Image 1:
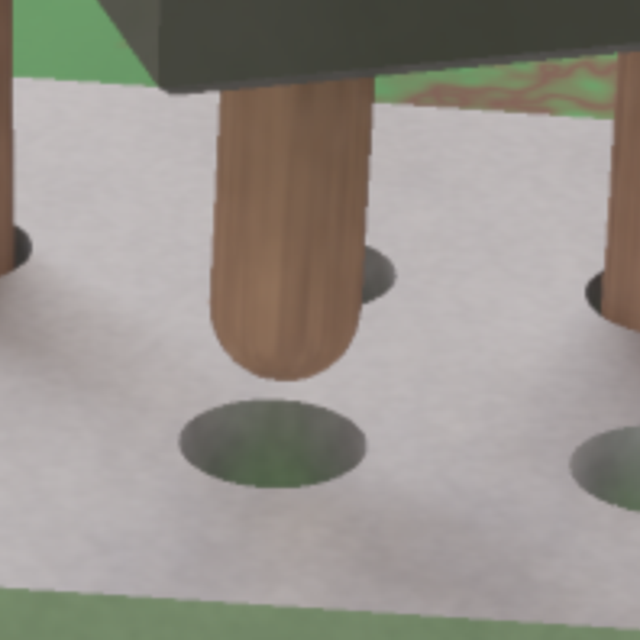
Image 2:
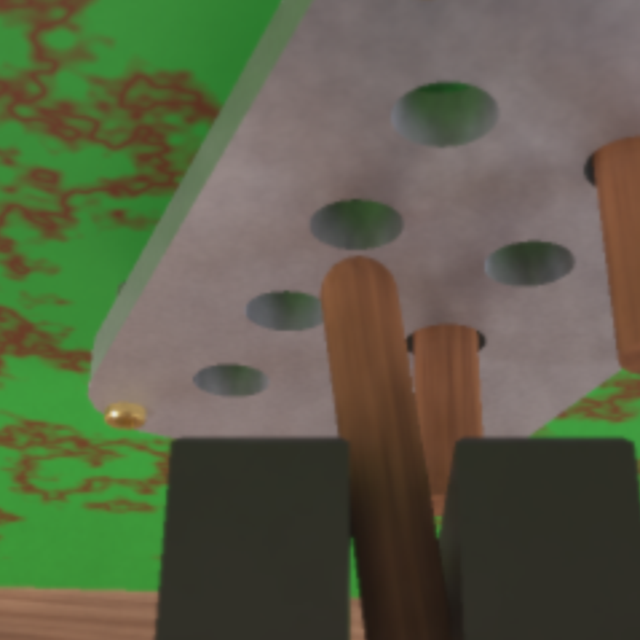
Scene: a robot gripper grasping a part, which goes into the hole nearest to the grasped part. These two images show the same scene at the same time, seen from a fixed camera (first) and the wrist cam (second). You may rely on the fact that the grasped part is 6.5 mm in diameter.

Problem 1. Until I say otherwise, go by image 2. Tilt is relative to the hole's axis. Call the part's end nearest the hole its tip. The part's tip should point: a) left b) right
b
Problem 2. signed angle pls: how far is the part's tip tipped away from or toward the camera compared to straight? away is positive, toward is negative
-4°
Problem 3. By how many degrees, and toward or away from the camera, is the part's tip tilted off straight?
4 degrees, toward the camera.
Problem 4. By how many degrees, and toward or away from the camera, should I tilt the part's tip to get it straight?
4 degrees, away from the camera.
